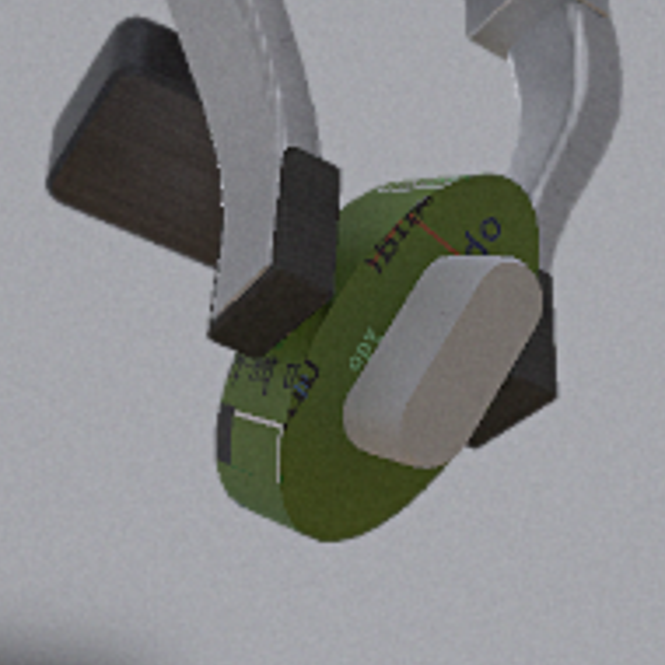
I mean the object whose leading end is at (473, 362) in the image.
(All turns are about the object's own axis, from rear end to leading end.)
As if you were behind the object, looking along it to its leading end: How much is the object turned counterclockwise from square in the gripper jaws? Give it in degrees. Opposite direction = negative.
13
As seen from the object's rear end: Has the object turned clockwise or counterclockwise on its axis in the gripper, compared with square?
counterclockwise
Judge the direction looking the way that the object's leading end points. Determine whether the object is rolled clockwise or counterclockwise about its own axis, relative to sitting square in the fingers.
counterclockwise
